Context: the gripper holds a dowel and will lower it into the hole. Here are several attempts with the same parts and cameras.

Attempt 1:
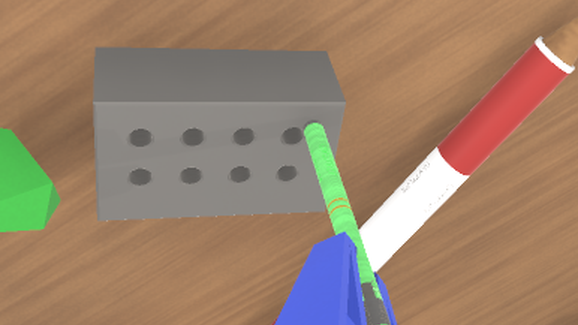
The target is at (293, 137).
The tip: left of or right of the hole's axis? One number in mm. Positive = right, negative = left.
4.5
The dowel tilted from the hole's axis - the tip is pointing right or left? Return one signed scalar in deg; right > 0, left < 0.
0
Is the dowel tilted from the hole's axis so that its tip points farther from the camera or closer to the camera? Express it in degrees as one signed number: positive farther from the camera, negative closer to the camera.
1
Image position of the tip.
(312, 127)
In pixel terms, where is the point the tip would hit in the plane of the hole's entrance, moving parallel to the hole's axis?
(311, 123)

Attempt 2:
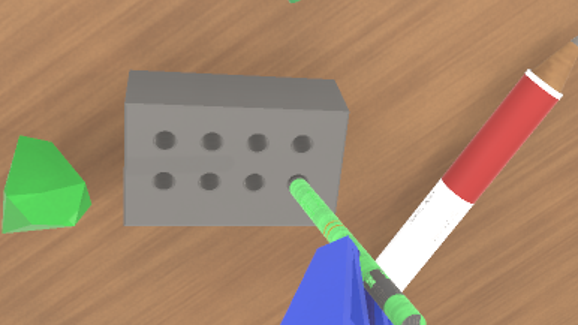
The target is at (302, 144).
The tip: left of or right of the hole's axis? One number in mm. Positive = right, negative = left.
-3.6
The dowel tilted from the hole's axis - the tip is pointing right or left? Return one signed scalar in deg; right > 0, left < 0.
-11
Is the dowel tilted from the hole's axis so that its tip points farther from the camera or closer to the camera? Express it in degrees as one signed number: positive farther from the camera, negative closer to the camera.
6
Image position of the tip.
(297, 186)
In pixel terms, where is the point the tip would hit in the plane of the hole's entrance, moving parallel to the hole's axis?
(288, 153)

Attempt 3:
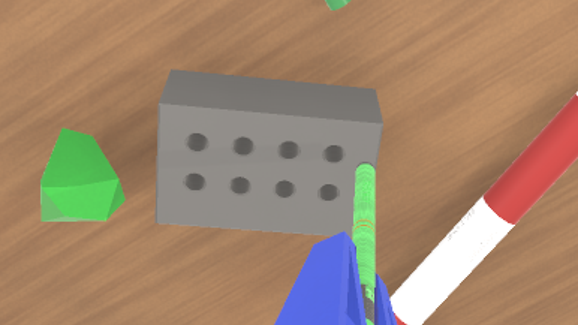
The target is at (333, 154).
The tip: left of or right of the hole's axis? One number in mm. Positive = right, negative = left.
6.5
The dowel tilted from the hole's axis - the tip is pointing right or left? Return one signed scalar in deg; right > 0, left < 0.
5
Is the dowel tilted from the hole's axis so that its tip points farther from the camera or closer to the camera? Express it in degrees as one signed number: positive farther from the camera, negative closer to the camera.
3
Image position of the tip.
(365, 170)
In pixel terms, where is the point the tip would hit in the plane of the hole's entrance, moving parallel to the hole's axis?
(361, 147)

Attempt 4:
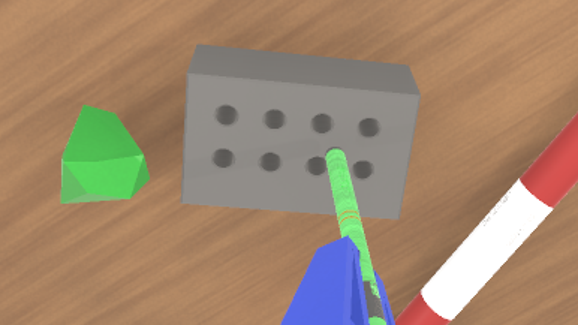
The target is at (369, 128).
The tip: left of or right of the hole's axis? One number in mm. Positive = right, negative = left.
-8.3
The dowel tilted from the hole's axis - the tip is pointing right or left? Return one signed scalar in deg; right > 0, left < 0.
-3
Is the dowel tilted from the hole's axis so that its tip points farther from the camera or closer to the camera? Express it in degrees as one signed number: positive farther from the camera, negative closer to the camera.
-5
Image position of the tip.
(334, 154)
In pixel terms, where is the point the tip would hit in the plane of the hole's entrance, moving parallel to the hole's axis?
(333, 144)
